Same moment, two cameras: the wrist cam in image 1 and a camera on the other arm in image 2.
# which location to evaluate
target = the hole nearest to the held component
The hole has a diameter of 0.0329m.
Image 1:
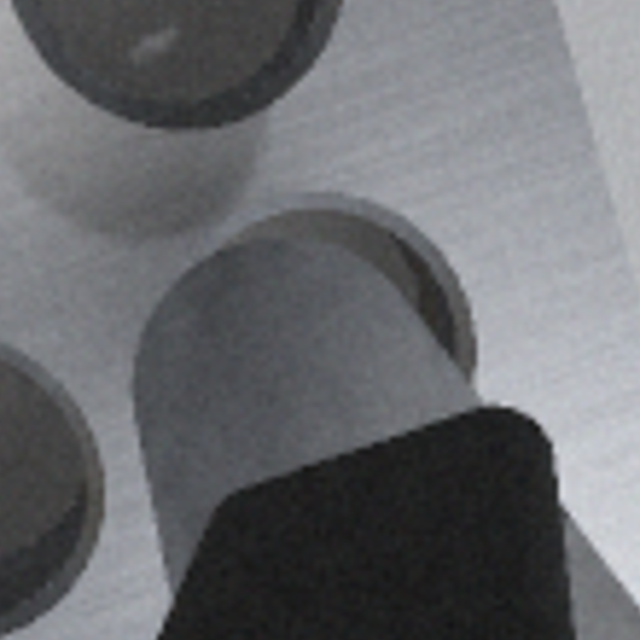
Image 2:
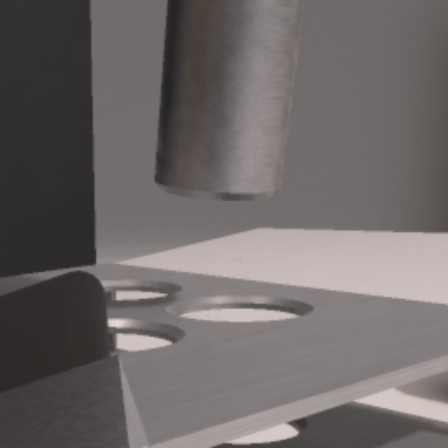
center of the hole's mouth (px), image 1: (318, 357)
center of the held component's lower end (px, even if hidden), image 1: (281, 384)
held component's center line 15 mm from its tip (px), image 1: (300, 425)
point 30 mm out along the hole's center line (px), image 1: (346, 400)
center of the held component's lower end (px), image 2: (215, 192)
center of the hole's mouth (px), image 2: (239, 307)
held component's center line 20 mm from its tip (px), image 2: (224, 104)
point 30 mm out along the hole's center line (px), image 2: (242, 184)
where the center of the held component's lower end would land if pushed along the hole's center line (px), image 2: (213, 309)
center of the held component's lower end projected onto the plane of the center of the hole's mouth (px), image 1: (262, 344)
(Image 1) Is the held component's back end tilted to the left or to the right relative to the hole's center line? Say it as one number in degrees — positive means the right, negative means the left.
2
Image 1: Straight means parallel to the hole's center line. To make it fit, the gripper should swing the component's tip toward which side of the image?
Right
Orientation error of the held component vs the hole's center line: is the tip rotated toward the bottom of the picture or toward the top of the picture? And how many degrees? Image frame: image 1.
6° up
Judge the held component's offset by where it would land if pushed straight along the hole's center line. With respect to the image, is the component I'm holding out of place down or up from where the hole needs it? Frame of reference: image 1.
up
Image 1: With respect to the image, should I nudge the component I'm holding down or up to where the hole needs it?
down
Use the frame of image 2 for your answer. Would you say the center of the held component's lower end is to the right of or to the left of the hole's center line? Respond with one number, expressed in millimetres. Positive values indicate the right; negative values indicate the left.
-6.3
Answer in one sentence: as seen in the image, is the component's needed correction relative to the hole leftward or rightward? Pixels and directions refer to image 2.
Its needed correction is rightward.
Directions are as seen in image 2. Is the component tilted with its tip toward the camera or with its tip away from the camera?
It's tilted 4° with its tip away from the camera.
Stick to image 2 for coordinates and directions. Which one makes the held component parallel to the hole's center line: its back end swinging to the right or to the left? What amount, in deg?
5° left
